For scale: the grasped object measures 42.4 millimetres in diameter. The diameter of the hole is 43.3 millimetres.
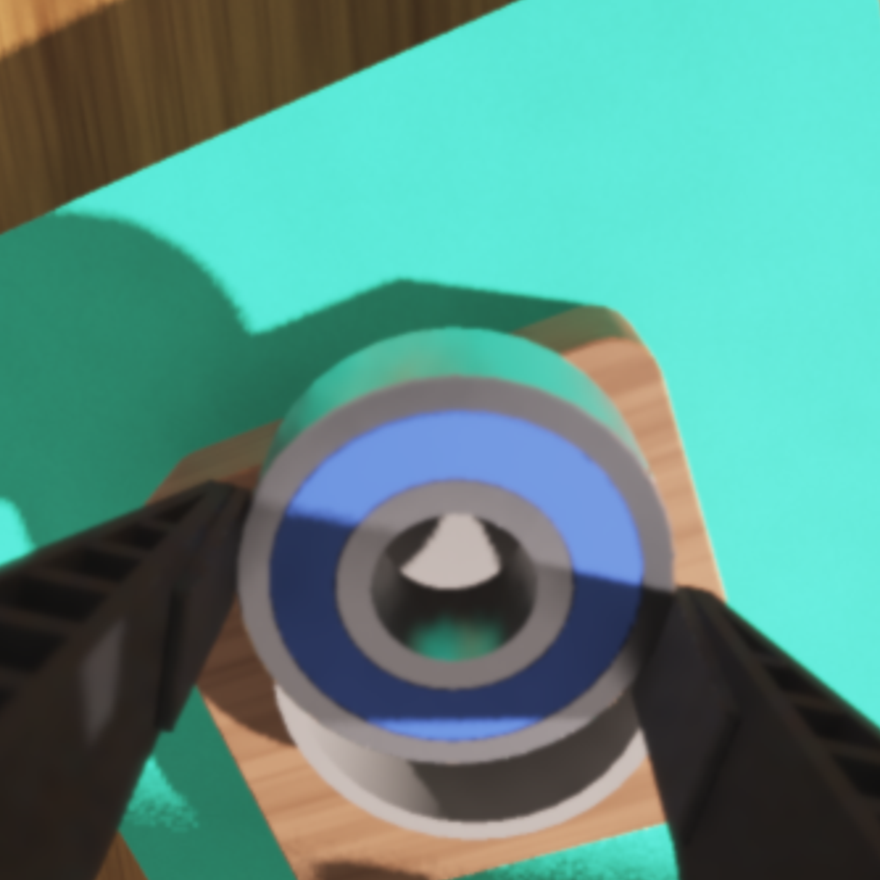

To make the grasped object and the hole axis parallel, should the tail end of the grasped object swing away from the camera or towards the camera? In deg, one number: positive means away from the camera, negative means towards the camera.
-4.3
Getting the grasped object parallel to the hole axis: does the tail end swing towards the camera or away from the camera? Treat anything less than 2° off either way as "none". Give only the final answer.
towards
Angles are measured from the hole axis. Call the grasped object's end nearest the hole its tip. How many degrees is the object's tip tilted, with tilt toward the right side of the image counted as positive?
-2.5°
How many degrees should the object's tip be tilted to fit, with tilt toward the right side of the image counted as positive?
2.5°
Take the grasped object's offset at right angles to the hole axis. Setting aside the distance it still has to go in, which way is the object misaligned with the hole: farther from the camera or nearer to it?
Nearer
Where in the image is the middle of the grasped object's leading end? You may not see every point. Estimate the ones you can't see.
(450, 522)
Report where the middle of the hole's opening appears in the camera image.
(471, 676)
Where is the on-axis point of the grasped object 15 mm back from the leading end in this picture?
(453, 588)
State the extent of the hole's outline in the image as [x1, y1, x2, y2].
[293, 507, 652, 822]
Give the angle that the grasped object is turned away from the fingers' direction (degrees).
4.9°
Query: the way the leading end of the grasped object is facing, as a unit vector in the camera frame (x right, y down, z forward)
[0.04, -0.50, 0.86]
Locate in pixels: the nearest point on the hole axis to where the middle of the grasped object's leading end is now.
(470, 692)
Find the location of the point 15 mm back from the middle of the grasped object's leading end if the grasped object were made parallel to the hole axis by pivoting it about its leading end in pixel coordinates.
(447, 577)
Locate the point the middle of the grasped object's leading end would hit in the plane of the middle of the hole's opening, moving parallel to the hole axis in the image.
(451, 510)
